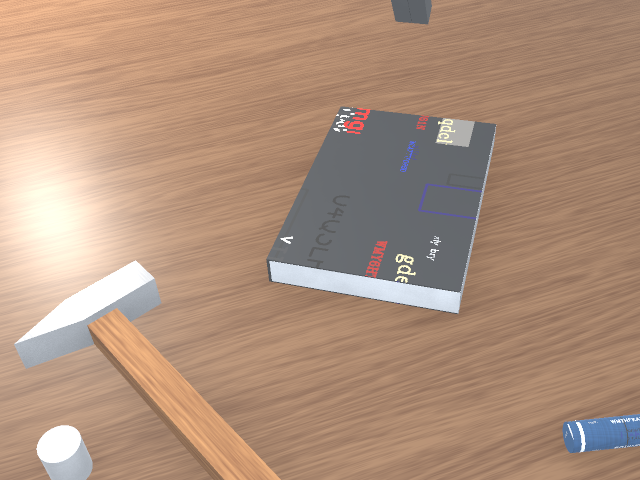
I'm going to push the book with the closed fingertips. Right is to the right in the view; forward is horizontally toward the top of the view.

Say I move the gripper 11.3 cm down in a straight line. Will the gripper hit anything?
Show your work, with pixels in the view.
Path of the gripper's tip: (413, 14) to (409, 152)
Height above the table: 12.5 cm to 1.2 cm
After 10.2 cm, a finger hits the book at (409, 148).
Answer: Yes.
